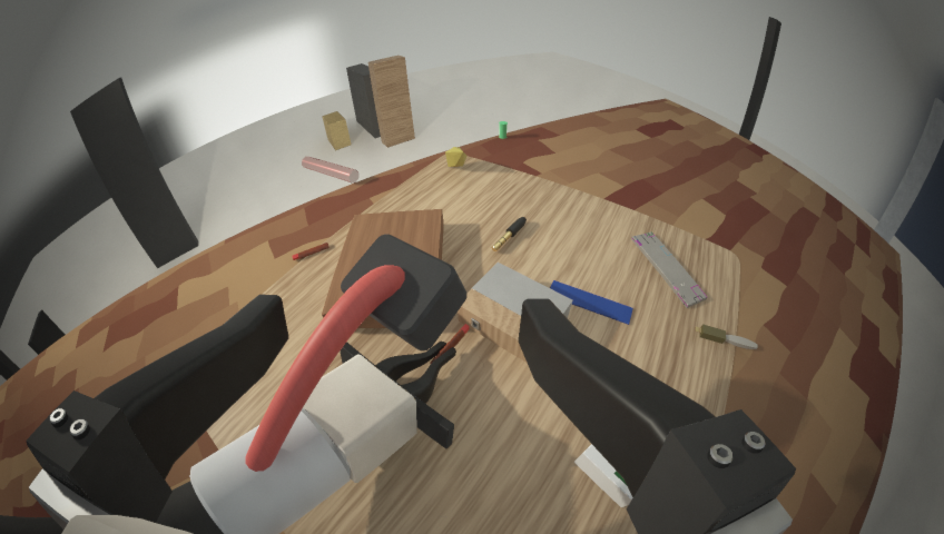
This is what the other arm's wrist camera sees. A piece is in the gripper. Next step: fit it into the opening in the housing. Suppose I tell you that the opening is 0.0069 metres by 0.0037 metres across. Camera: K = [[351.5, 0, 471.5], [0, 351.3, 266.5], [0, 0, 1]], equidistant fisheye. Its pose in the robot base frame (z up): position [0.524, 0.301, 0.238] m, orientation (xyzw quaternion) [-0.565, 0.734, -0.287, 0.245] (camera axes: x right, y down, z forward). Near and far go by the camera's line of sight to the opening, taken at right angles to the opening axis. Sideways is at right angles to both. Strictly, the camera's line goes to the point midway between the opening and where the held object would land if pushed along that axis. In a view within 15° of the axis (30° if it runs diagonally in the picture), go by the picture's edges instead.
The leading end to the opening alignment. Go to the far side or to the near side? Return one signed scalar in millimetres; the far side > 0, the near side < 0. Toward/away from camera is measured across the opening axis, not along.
-1.8
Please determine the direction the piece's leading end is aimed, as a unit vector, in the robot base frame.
[0.63, -0.78, 0.01]
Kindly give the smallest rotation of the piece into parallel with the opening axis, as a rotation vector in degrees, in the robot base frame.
[1, 1, -1]
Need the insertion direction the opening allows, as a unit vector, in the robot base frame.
[0.62, -0.79, 0.00]
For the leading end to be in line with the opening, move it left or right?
Right
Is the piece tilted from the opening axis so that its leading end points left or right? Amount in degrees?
1 degree left
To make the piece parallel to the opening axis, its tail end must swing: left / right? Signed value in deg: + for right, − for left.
-1
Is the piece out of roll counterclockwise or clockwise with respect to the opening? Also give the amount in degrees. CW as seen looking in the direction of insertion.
Hard to tell from this view: somewhere between 29 degrees clockwise and 34 degrees counterclockwise. I'd look again from closer, or from another side.
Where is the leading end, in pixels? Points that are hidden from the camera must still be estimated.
[467, 326]
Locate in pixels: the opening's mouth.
[475, 325]
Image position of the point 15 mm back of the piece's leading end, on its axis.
[455, 339]
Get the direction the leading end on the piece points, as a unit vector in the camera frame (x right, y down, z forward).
[0.60, -0.60, 0.53]
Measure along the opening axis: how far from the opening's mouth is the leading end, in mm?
4.4 mm
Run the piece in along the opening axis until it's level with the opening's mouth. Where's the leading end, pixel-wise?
[471, 322]
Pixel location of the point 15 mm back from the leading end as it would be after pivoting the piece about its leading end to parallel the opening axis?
[455, 339]
